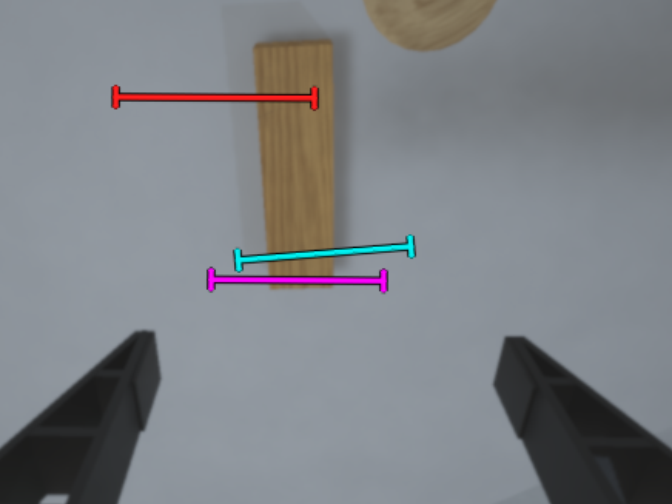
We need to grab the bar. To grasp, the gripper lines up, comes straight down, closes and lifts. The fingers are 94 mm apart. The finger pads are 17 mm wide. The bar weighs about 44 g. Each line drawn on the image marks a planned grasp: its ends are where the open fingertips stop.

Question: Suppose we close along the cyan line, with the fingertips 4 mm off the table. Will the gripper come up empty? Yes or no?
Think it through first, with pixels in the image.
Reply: Open fingertips: [238, 260] and [410, 246]
Way in: clear.
The fingers overlap it by 14 mm from their tips.
Width at the pads: 34 mm
Once gripped, the pads press on it head-on.
Weight: about 44 g
Center of mass: [297, 174], 48 mm horizontally from the middle of where it's gripped
The pads can hold that.
Answer: No
